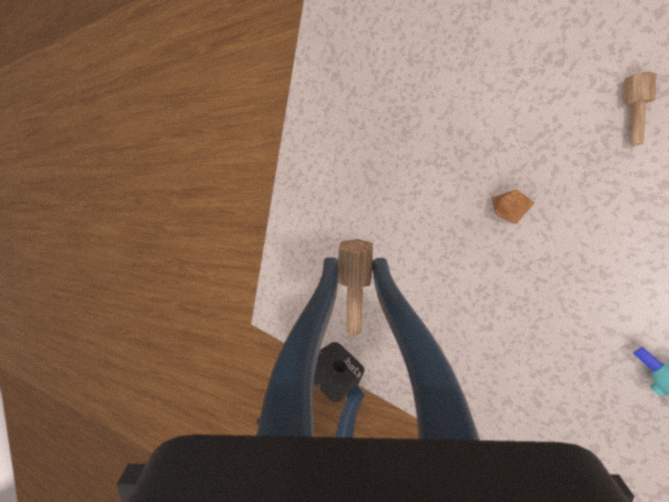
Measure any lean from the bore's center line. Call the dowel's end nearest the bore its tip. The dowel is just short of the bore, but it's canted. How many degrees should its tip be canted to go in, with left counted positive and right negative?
+16°
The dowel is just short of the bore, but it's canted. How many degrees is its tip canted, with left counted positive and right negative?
-16°
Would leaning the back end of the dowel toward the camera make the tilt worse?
No
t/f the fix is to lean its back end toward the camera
true
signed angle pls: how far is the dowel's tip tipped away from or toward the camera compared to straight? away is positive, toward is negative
-10°
